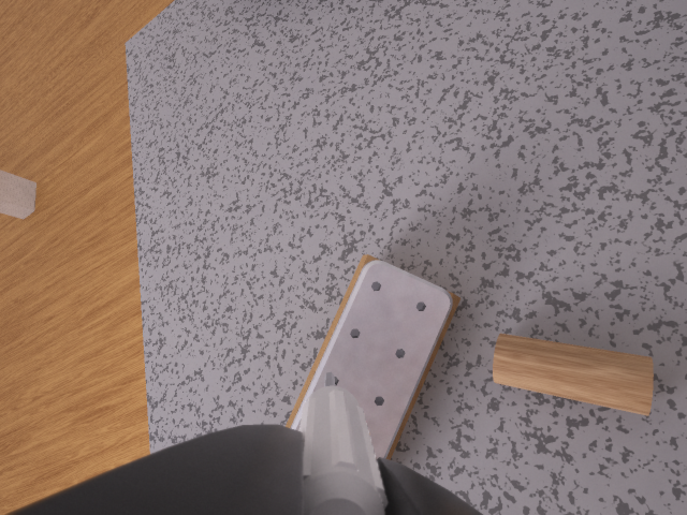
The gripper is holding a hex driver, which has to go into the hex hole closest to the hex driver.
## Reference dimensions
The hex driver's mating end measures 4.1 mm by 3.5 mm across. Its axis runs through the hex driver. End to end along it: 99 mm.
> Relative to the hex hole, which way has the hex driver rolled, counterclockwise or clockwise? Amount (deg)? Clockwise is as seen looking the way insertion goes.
Can't tell exactly from this view: probably between 18 degrees clockwise and 10 degrees counterclockwise. I'd look again from closer, or from another side.
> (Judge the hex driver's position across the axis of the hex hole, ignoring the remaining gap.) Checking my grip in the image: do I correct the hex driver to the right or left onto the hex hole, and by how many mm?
Right, 2.2 mm
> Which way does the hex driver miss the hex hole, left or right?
left
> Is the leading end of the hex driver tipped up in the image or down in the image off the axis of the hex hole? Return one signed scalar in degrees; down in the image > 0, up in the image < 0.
0
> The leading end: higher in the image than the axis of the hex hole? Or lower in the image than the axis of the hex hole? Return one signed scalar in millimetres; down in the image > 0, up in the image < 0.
-7.3
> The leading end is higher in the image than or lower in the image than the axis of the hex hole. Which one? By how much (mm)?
7.3 mm higher
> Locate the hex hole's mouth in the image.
(333, 381)
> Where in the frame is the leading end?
(329, 376)
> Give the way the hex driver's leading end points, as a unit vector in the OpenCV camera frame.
[-0.07, 0.02, 1.00]
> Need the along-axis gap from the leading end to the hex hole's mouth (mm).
19.4
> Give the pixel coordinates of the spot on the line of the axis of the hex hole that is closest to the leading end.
(334, 394)
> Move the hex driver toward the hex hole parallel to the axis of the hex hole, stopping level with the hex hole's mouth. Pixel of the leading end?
(328, 364)
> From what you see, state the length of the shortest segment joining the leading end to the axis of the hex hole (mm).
7.6
